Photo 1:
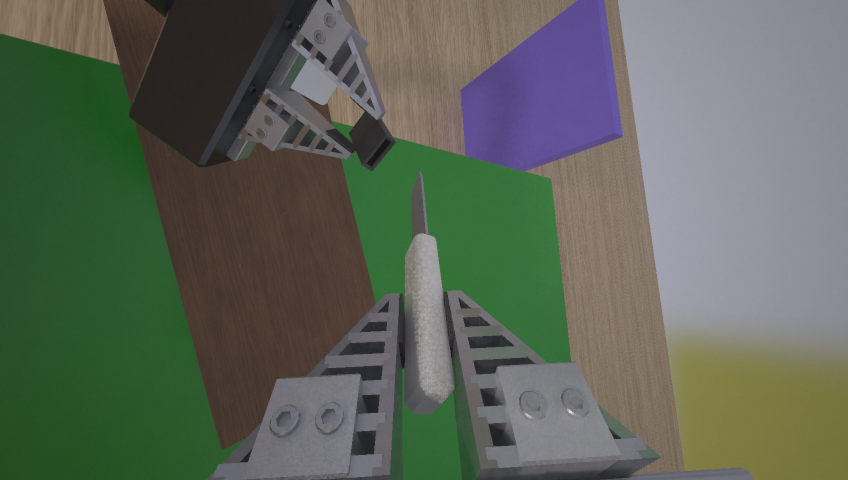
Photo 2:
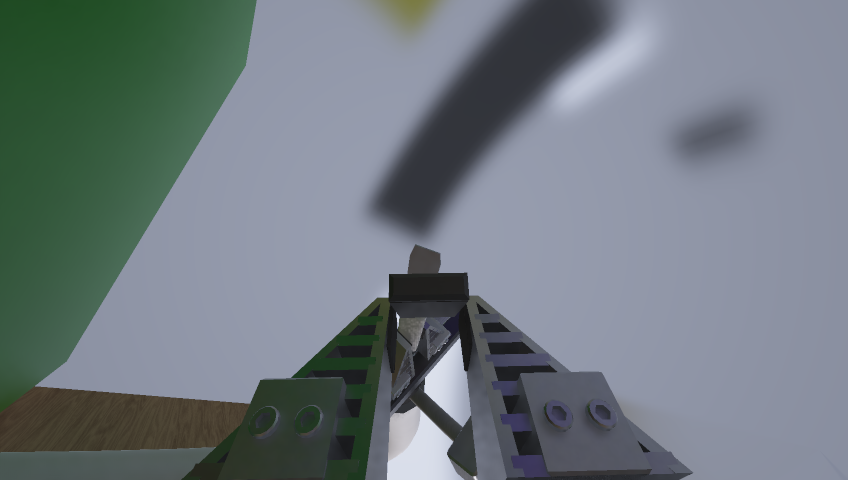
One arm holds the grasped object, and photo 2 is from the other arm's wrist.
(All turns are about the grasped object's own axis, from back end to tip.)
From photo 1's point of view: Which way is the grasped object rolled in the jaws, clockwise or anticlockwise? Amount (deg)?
Clockwise, 23 degrees
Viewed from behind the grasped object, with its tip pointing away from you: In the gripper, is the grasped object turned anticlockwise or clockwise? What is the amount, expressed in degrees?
Clockwise, 23 degrees
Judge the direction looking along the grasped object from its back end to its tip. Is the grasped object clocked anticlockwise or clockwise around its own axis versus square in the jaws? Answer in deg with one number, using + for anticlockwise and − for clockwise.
-23
